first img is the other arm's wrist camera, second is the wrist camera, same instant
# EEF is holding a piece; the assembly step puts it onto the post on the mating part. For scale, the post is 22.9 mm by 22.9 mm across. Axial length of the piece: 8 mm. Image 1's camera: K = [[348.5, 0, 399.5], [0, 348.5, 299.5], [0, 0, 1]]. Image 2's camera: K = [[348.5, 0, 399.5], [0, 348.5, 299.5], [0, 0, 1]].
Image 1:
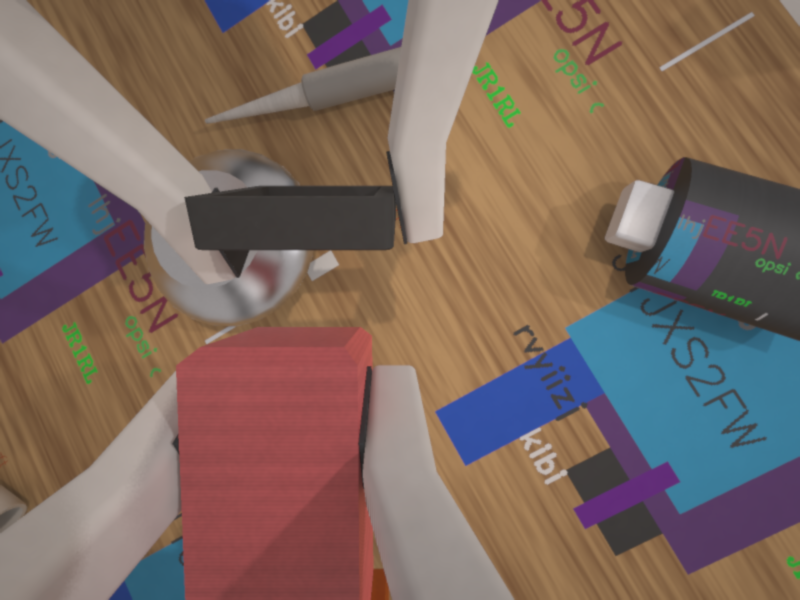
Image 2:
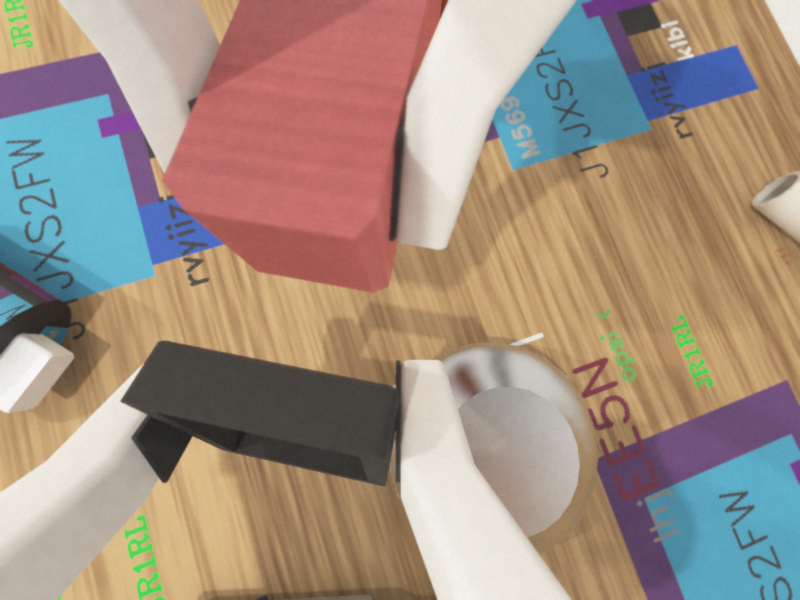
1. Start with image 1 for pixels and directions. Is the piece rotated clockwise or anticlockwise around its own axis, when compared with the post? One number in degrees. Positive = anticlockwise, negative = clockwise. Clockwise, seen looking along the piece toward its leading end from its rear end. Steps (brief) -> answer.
Across its leading end, its midline runs from [235, 232] to [395, 232]
Matched to the post, that would run from [235, 232] to [395, 232]
So it's rolled about 0°
Final answer: 0
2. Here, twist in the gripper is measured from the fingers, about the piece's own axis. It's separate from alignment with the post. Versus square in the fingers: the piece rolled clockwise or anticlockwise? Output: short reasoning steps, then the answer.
Across its leading end, its midline runs from [235, 232] to [395, 232]
Square in the fingers, that would run from [234, 232] to [395, 231]
So it's rolled about 2° clockwise
Final answer: Clockwise
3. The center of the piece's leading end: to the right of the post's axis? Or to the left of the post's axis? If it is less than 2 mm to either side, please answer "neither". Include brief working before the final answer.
Leading end at [315, 232], post at [294, 335]
Gap along the axis ≈ 18.3 mm
Pushed straight on, it lands at [316, 321]
Its miss has a component of 22.5 px to the right
Scale that way ≈ 5.68 px/mm
Offset = 22.5 / 5.68 = 4.0 mm
Final answer: Right
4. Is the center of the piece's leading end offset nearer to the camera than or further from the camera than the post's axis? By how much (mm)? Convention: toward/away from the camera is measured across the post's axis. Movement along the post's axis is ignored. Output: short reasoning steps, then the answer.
Image 1: leading end at [315, 232], post at [294, 335]
Image 2: leading end at [300, 400], post at [295, 259]
Let g be the gap along the axis, d the offset away from image 1's camera, and s the offset to the right in image 1
s ≈ 4.0 mm
In image 1 it looks 20.5 mm out along the axis: 0.99 g + 0.16 d - 0.01 s = 20.5
In image 2 it looks 6.9 mm across the axis (right is positive): 0.61 d - 0.79 s = 6.9
Solving: g = 18.1 mm, d = 16.5 mm
Final answer: Further, 16.5 mm
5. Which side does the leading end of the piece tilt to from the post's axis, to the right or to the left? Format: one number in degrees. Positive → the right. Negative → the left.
4
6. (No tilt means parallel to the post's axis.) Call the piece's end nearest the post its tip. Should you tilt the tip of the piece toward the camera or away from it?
toward
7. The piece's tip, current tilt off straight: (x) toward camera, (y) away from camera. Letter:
y
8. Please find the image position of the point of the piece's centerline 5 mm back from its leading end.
[313, 207]
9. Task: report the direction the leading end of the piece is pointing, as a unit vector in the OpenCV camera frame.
[0.00, 0.93, 0.36]
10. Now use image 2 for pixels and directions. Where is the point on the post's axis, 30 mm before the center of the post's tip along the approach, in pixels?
[221, 510]
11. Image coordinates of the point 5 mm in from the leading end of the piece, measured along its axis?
[288, 431]
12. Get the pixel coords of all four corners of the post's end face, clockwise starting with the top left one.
[184, 210], [354, 239], [372, 292], [257, 271]
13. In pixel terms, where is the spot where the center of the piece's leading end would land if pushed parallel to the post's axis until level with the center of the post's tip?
[327, 295]
